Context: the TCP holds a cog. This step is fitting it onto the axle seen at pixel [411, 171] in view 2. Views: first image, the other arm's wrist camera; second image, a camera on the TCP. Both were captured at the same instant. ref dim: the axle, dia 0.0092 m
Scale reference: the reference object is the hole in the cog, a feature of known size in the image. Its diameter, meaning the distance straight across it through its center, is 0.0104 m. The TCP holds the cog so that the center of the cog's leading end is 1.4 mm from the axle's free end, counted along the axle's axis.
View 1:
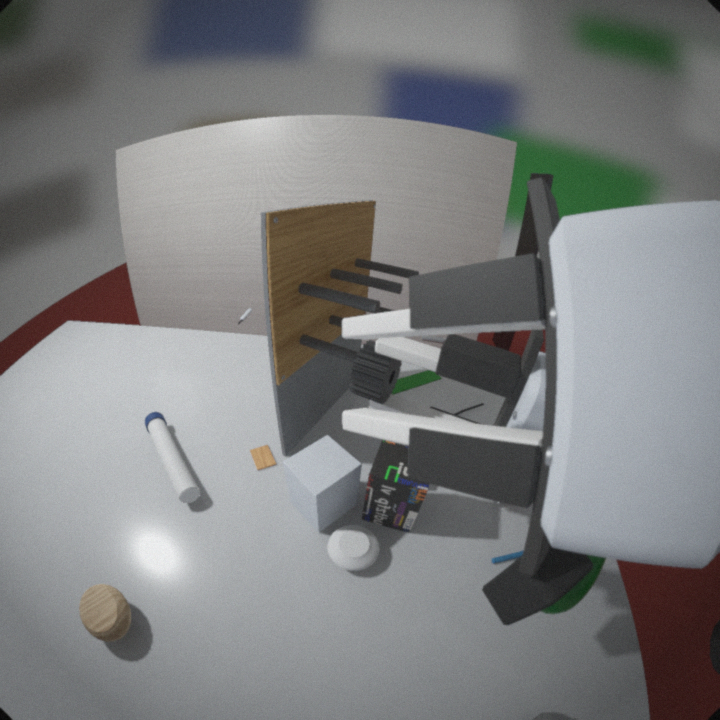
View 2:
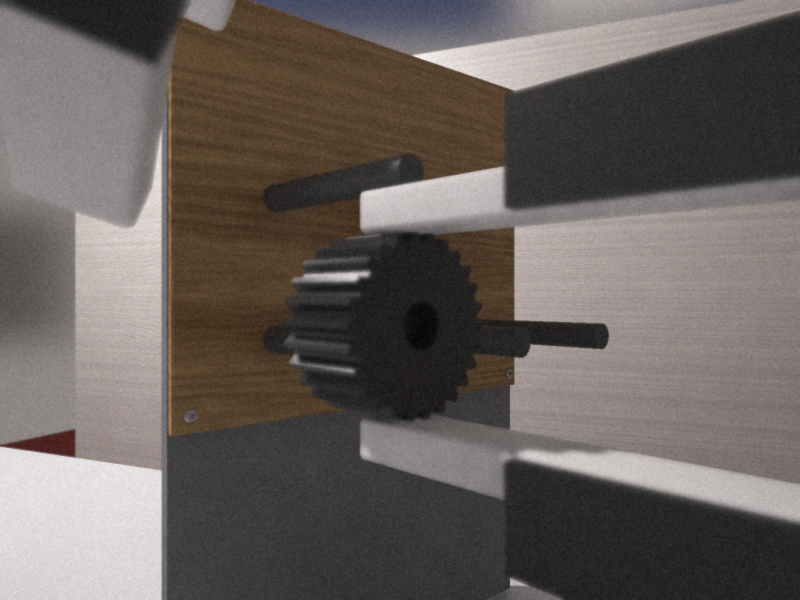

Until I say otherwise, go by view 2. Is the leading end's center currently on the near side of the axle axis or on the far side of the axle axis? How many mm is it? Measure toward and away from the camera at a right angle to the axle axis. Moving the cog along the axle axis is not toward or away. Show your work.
View 2: leading end at [354, 322], axle at [411, 171]
View 1: leading end at [362, 367], axle at [377, 307]
Let g be the gap along the axis, d the offset away from view 2's camera, and s the offset downward in view 2
s ≈ 35.9 mm
In view 2 it looks -19.8 mm out along the axis: 0.7 g + 0.7 d - 0.11 s = -19.8
In view 1 it looks 0.7 mm out along the axis: 0.94 g + 0.29 d + 0.18 s = 0.7
Solving: g = 1.2 mm, d = -23.9 mm
So: near side, 23.9 mm
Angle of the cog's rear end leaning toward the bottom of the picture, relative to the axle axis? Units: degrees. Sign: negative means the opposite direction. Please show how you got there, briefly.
Leading end at [354, 322]
20 mm back along its center line: [413, 325]
If it were straight, that would be at [413, 325]
The difference has a component of 0.0 px toward the bottom of the picture
At about 4.65 px/mm, that's 0.0 / 4.65 = 0.0 mm
Its rear end leans asin(0.0 / 20) = 0° that way
So: 0
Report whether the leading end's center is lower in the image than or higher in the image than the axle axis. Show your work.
Leading end at [354, 322], axle at [411, 171]
Gap along the axis ≈ 1.4 mm
Pushed straight on, it lands at [350, 322]
Its miss has a component of 145.4 px toward the bottom of the picture
Scale that way ≈ 4.05 px/mm
Offset = 145.4 / 4.05 = 35.9 mm
So: lower
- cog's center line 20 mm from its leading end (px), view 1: [388, 376]
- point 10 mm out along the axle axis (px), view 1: [390, 310]
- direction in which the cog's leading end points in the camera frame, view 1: [-0.89, -0.30, 0.35]
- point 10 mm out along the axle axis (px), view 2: [439, 165]
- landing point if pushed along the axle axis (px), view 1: [360, 366]
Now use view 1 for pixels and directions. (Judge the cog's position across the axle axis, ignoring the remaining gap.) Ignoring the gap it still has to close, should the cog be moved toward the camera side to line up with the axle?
Yes
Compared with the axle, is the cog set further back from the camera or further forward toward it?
Further back
